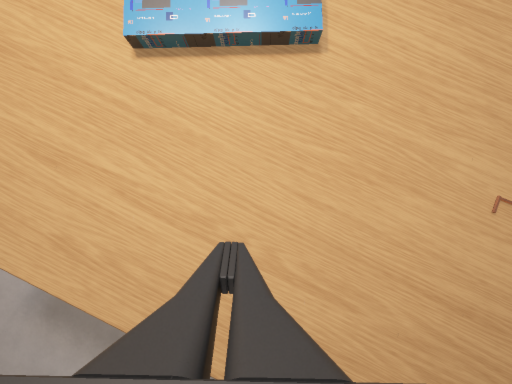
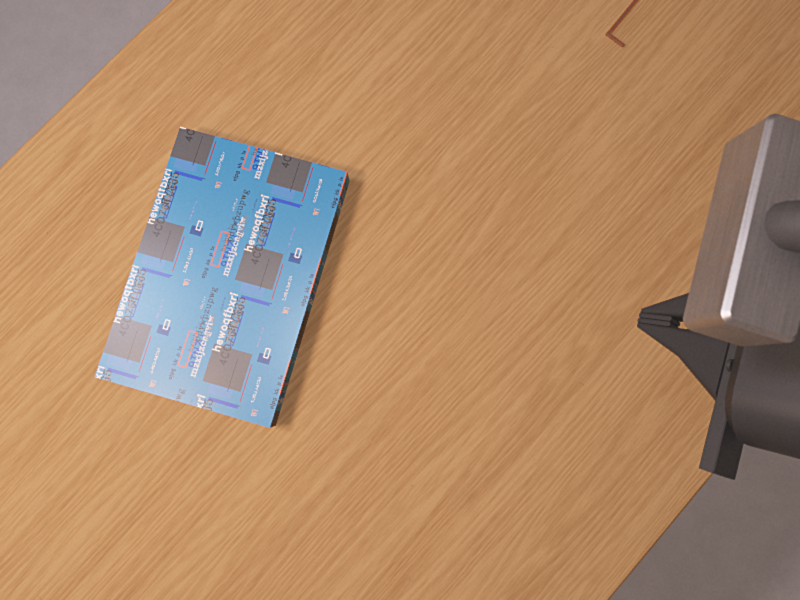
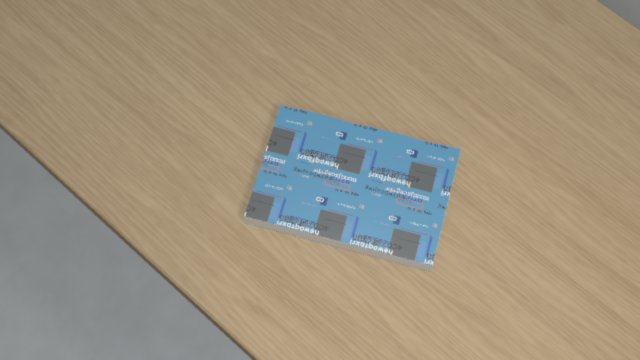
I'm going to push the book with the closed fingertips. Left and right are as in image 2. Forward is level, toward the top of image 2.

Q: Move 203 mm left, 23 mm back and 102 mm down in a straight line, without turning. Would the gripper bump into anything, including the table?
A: No.
